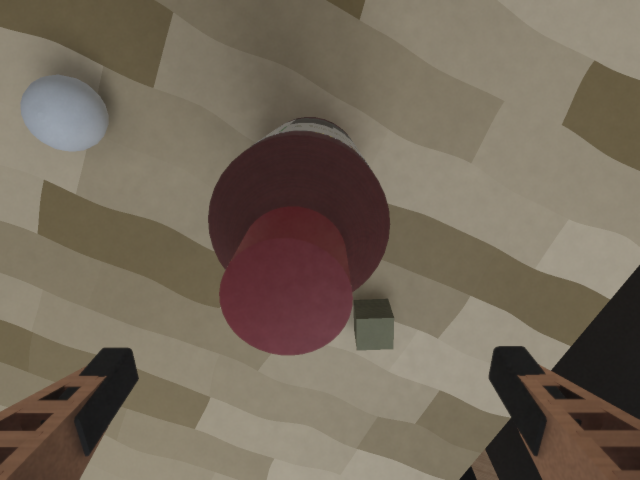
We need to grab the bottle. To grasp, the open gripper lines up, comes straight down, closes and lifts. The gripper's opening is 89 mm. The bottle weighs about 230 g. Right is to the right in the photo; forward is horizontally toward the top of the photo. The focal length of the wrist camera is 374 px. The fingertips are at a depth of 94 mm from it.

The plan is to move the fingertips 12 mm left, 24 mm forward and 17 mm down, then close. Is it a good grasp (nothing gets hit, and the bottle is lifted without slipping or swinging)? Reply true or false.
true
